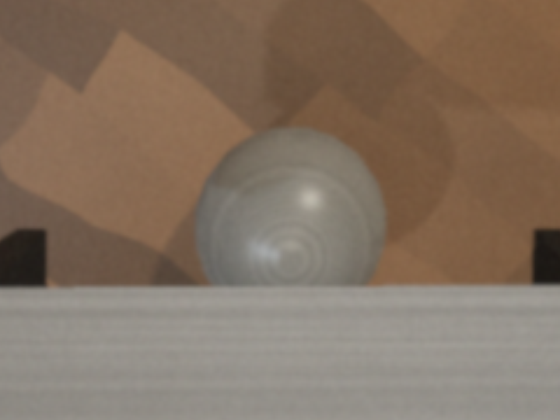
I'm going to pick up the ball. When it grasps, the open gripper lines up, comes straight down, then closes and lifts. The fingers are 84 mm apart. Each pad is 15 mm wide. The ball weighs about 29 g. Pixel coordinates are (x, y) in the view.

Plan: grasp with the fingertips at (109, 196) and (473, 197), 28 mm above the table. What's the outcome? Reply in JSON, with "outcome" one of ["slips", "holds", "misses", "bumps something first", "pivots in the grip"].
{"outcome": "holds"}
